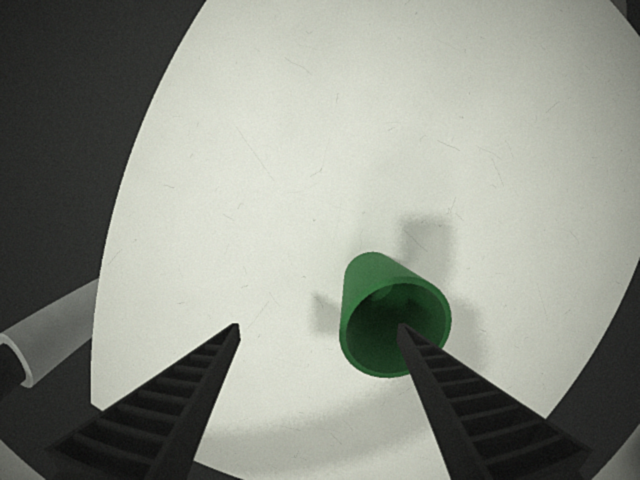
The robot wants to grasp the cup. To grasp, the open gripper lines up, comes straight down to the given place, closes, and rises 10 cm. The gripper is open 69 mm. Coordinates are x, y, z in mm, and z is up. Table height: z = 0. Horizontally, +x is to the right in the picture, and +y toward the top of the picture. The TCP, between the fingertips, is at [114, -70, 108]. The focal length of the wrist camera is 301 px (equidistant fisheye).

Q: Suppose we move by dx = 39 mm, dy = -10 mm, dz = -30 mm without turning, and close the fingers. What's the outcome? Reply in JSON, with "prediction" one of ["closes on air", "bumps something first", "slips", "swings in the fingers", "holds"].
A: {"prediction": "holds"}

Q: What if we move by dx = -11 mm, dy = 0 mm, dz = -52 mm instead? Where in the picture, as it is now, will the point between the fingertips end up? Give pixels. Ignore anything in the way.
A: [300, 290]

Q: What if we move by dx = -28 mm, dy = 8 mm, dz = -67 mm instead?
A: [275, 269]

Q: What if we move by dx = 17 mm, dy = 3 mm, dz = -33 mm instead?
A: [351, 298]

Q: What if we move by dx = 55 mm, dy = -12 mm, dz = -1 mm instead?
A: [434, 349]
